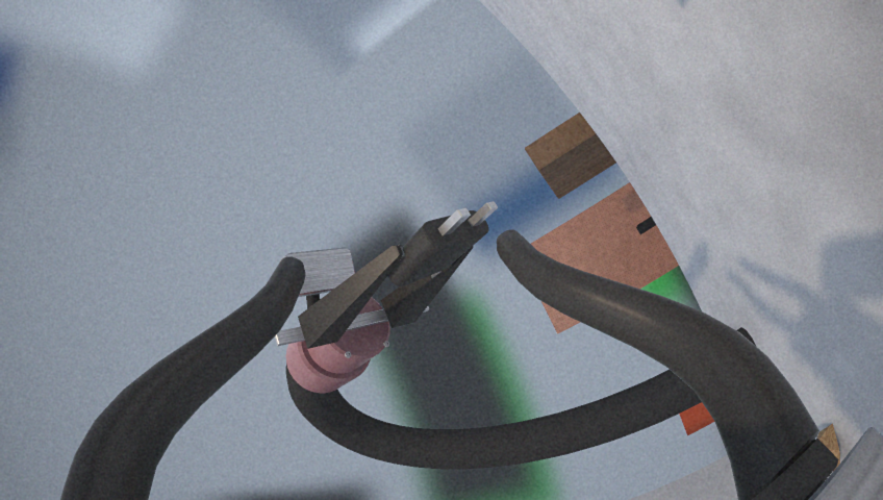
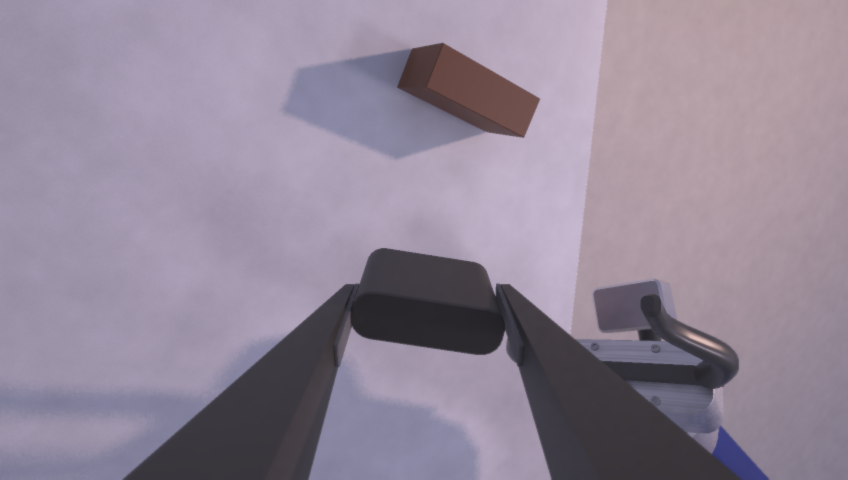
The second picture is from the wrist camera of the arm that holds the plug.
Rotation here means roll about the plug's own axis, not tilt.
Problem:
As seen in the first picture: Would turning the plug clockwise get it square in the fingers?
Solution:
Yes
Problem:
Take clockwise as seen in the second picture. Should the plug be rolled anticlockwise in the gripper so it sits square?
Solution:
Yes
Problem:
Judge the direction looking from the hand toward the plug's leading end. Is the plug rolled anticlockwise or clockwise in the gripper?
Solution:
Clockwise
